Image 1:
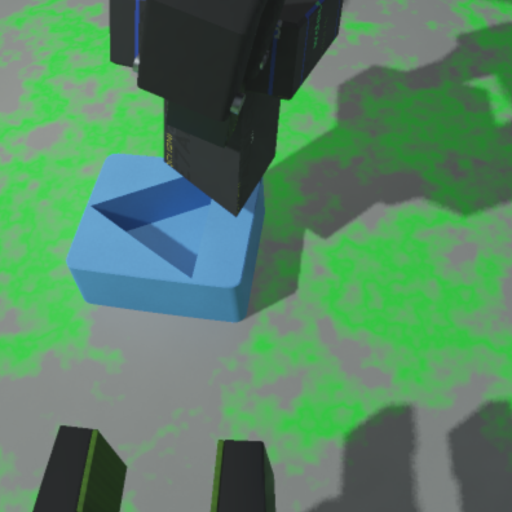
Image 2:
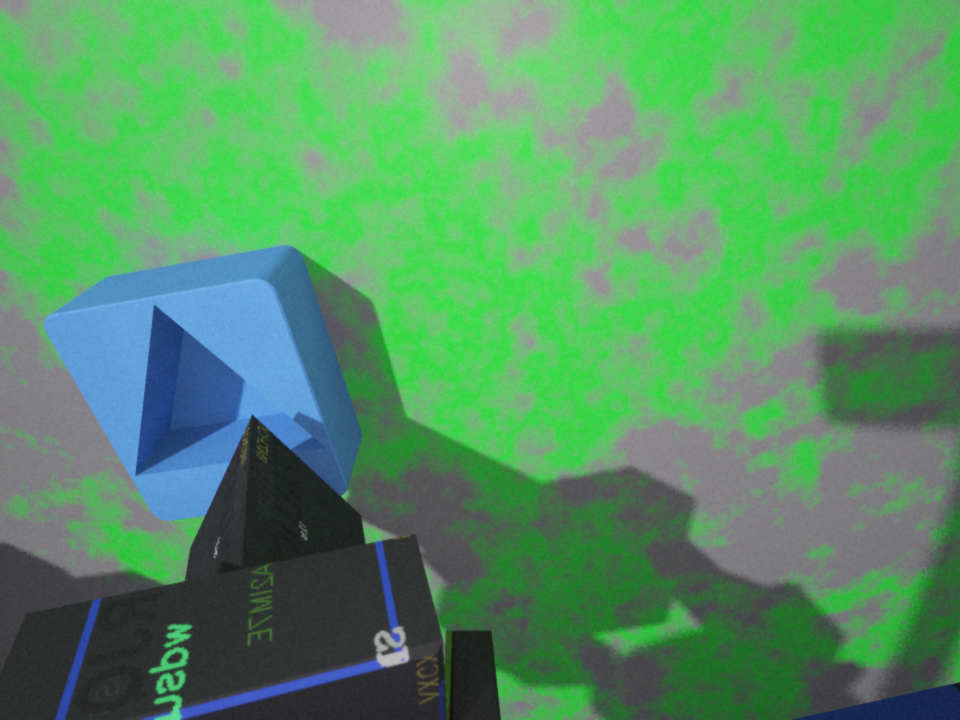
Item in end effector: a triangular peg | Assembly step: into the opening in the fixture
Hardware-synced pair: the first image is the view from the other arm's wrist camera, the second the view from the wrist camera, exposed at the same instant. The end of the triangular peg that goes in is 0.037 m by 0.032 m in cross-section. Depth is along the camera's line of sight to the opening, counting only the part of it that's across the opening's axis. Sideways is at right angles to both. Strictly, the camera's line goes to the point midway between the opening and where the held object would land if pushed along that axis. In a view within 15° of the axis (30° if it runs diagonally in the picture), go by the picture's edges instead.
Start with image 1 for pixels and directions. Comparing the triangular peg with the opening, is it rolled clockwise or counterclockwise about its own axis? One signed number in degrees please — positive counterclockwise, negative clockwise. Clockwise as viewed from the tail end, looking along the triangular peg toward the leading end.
-10
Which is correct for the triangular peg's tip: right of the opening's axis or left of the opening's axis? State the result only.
right
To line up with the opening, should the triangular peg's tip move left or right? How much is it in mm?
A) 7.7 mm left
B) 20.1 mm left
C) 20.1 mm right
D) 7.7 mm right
B
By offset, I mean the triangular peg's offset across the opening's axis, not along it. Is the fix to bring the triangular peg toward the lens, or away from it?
Toward the lens, 3.6 mm.
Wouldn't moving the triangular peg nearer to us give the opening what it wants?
Yes
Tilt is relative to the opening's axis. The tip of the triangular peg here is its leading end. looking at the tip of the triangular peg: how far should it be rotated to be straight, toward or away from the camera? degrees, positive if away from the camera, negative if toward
+13°
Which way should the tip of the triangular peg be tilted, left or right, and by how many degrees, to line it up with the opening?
Right, 9 degrees
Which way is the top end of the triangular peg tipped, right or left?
It's tipped right.
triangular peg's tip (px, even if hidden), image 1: x=225, y=180
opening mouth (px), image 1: x=166, y=214
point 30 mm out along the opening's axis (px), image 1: x=151, y=147
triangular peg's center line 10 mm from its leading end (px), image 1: x=226, y=152
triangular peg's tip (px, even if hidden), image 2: x=270, y=491
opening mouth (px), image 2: x=206, y=414
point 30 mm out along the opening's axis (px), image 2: x=138, y=512
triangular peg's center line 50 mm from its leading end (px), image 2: x=265, y=711
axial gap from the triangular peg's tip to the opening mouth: 6.9 mm
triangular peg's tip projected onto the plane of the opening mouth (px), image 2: x=279, y=471
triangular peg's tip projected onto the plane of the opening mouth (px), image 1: x=226, y=194
